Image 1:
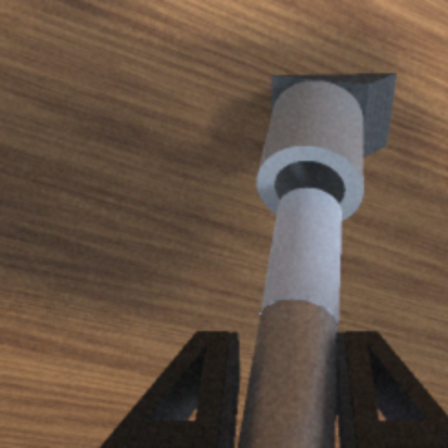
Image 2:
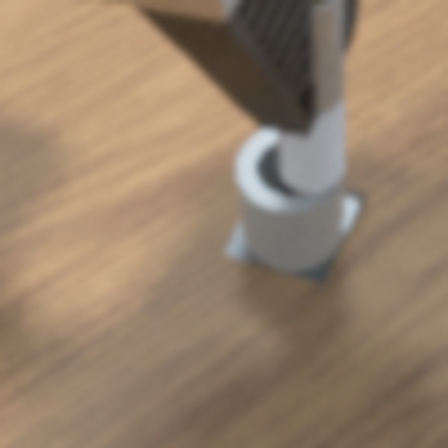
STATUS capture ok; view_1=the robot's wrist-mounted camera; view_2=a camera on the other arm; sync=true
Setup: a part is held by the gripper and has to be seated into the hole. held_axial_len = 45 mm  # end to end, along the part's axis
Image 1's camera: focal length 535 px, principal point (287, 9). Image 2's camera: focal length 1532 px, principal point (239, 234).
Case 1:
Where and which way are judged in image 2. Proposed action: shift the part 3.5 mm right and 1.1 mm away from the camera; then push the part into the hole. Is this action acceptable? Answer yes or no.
No. That move goes the wrong way. Move the part 3.5 mm left and 1.1 mm away from the camera. Then slide it straight in.
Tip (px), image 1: (309, 210)
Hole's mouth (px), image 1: (309, 187)
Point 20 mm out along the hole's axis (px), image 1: (296, 301)
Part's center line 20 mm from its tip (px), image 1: (298, 326)
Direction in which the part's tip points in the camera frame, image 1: [0.11, -0.42, 0.90]
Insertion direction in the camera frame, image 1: [0.12, -0.44, 0.89]
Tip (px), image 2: (312, 167)
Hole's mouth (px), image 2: (290, 167)
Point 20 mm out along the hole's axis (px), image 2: (288, 91)
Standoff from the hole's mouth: 1.3 mm
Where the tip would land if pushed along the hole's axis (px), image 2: (312, 172)
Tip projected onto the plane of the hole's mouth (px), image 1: (310, 204)
